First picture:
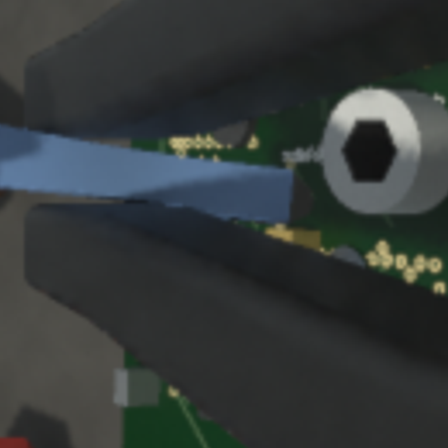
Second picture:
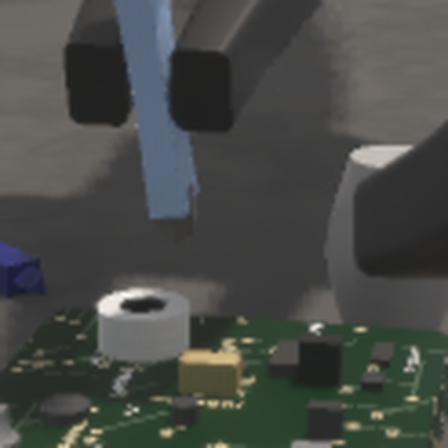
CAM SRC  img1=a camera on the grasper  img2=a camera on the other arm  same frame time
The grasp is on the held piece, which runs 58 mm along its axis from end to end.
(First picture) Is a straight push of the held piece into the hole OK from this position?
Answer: No. Swing the held piece's tail end 6° toward the bottom of the picture and 7° nearer to the camera, pivoting on its leading end. Shift the held piece 6.4 mm toward the top of the picture and 0.9 mm further from the camera. Then slide it straight in.
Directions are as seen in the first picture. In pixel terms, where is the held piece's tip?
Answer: (305, 201)
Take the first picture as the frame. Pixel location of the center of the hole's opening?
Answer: (369, 151)
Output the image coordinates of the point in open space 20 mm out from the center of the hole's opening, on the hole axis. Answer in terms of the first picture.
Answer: (250, 145)
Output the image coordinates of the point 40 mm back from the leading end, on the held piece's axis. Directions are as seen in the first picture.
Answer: (10, 159)
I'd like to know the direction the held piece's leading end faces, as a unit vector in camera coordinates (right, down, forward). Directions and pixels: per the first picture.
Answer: [0.91, 0.13, 0.40]
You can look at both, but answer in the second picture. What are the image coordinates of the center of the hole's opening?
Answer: (143, 304)
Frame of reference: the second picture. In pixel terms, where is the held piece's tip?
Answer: (180, 239)
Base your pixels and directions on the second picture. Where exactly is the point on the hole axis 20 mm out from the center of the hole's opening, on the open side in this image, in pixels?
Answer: (139, 191)
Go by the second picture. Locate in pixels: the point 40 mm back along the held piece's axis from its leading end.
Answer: (144, 9)
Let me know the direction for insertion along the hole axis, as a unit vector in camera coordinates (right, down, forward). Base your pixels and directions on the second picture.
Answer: [0.01, 0.92, 0.38]
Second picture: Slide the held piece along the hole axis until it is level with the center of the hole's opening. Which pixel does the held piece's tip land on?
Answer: (181, 305)
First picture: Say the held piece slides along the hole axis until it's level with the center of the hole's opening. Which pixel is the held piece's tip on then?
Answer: (373, 203)
